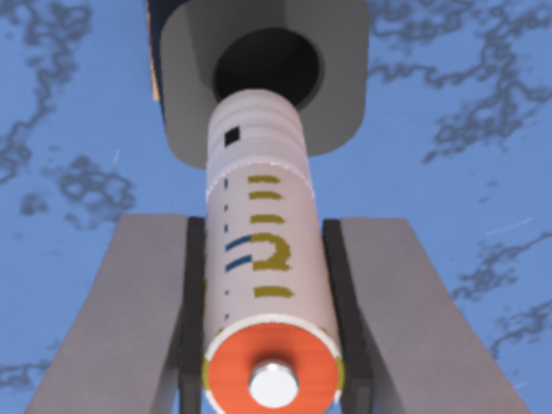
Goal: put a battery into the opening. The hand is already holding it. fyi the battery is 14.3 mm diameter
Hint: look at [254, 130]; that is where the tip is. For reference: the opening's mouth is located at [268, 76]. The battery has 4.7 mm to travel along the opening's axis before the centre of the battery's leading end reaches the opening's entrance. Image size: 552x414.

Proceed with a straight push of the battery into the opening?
No. Swing the battery's tail end 7° right and 13° to the far side, pivoting on its tip. Move the battery 4.8 mm right and 5.1 mm to the near side. Then guide it straight in.
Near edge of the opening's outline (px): [254, 35]
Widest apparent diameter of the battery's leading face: 93 px
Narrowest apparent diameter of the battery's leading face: 83 px
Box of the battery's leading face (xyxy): [208, 88, 301, 172]
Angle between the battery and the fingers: 0°
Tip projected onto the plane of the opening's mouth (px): [248, 111]
